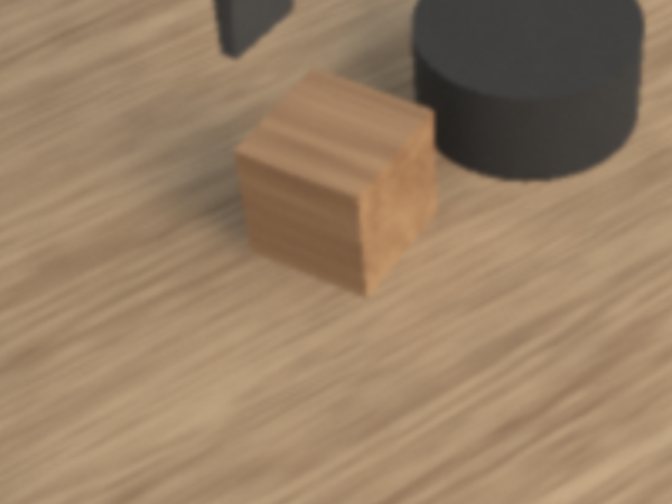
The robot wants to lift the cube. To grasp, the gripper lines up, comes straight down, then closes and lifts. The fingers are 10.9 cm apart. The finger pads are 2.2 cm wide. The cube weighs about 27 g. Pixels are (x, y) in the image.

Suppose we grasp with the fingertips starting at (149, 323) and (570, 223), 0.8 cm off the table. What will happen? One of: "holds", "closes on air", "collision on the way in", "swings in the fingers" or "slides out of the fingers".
slides out of the fingers
